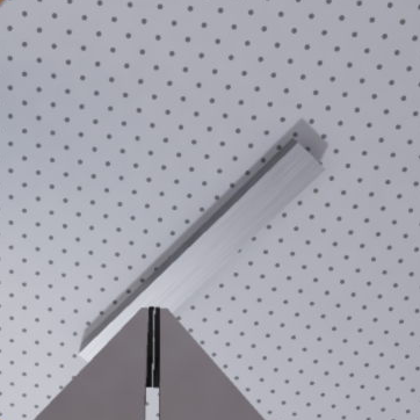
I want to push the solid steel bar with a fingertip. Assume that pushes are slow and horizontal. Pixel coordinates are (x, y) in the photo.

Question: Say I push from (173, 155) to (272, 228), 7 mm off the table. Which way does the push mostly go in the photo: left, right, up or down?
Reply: right

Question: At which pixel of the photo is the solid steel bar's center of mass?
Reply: (194, 262)

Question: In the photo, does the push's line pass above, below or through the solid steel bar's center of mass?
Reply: Above it

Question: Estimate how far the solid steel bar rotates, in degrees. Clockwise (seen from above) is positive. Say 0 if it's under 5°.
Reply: 20
